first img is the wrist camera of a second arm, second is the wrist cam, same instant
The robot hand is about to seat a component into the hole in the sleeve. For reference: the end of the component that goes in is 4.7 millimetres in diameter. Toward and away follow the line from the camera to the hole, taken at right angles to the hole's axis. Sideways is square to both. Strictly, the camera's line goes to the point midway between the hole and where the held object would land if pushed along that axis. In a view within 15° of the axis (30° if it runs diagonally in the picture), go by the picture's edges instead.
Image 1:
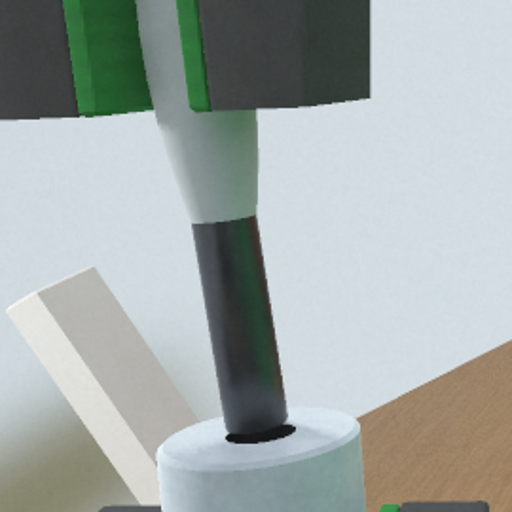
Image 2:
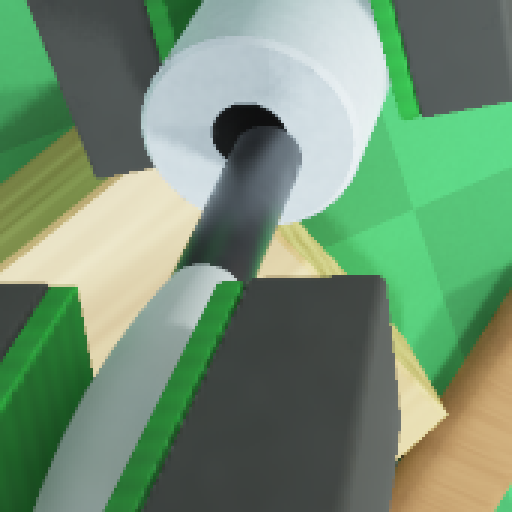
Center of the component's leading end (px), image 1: [257, 424]
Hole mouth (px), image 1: [260, 433]
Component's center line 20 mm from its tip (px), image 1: [216, 170]
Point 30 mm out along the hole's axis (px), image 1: [228, 37]
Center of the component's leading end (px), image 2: [268, 155]
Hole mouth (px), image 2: [249, 136]
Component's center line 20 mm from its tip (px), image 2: [187, 337]
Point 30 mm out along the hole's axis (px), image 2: [82, 457]
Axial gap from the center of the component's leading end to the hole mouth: 0.3 mm
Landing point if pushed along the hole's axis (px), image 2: [269, 153]
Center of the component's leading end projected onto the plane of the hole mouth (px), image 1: [257, 427]
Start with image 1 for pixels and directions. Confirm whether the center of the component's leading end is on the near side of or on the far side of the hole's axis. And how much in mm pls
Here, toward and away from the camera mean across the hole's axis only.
Far side, 1.7 mm
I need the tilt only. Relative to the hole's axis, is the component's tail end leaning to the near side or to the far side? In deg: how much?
Near side, 1°
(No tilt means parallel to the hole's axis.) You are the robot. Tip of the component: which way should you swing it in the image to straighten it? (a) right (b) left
b
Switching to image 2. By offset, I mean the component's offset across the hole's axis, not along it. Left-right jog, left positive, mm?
1.6 mm
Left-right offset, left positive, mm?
-1.6 mm
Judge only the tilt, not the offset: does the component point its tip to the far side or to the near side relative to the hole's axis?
Far side
